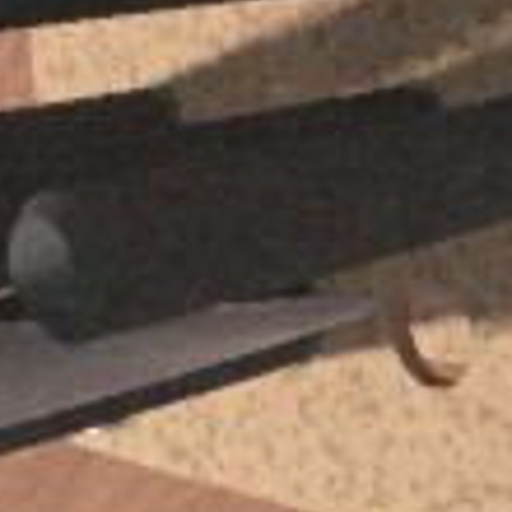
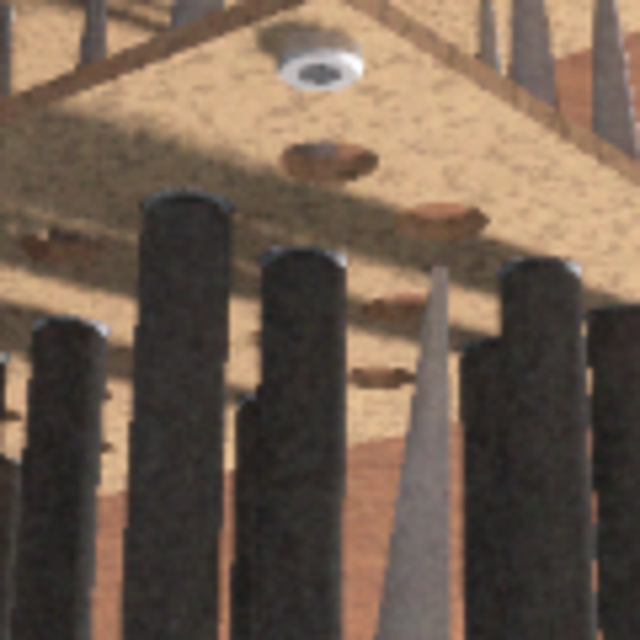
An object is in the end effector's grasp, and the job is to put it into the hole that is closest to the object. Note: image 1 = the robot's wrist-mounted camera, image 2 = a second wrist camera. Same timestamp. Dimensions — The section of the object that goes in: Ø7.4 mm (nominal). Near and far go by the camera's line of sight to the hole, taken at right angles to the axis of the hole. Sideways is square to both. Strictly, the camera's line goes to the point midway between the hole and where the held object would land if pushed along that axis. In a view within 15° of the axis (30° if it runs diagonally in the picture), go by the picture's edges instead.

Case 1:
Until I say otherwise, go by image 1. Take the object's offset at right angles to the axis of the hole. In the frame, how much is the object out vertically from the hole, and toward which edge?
3.8 mm, toward the top edge

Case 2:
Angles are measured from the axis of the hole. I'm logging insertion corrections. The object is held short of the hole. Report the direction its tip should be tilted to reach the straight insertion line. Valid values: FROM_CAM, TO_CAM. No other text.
TO_CAM

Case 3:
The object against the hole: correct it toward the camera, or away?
toward the camera

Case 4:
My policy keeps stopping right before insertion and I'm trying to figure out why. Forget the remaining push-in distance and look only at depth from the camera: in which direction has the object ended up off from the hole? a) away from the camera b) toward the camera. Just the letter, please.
a

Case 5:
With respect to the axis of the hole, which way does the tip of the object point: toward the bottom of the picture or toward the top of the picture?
Down

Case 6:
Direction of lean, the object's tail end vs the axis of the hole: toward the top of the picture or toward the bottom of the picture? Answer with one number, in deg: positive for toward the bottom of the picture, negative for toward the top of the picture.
-4

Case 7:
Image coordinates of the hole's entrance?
[431, 336]

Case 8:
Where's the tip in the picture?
[369, 302]

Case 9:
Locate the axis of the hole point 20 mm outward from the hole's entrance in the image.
[226, 406]

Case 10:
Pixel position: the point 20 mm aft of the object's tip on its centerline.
[162, 344]

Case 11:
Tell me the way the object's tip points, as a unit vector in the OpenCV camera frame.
[0.82, -0.02, 0.57]

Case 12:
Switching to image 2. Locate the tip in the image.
[439, 270]

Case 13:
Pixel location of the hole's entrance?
[441, 221]

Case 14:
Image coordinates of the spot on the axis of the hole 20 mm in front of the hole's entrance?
[444, 454]

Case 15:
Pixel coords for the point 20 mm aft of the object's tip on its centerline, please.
[423, 499]

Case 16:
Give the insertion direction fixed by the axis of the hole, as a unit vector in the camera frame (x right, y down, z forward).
[0.00, -0.86, 0.51]

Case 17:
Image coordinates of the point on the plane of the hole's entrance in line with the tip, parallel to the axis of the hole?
[439, 242]

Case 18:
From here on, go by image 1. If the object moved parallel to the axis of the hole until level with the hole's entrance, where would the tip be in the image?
[393, 294]

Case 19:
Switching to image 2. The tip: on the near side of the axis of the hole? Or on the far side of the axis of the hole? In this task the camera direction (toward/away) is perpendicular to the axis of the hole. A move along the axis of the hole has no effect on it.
Far side

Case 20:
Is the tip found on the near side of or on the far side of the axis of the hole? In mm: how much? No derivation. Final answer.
4.6 mm to the far side
